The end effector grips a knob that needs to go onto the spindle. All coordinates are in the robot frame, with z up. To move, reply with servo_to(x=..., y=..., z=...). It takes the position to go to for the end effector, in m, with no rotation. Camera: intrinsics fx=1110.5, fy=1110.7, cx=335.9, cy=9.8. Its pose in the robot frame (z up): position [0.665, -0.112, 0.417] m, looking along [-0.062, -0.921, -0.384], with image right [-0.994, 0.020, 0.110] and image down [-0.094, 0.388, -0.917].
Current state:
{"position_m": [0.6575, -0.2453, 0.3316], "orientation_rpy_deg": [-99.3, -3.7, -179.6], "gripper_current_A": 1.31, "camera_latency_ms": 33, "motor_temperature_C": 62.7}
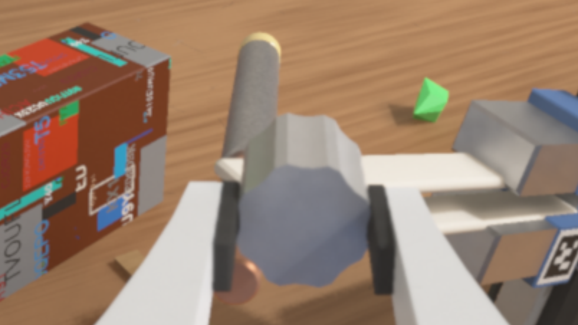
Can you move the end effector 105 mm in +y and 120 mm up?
servo_to(x=0.6575, y=-0.1403, z=0.4516)
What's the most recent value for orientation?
[-99.3, -3.7, -179.6]
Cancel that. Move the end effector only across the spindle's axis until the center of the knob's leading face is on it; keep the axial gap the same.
servo_to(x=0.6660, y=-0.2422, z=0.3118)
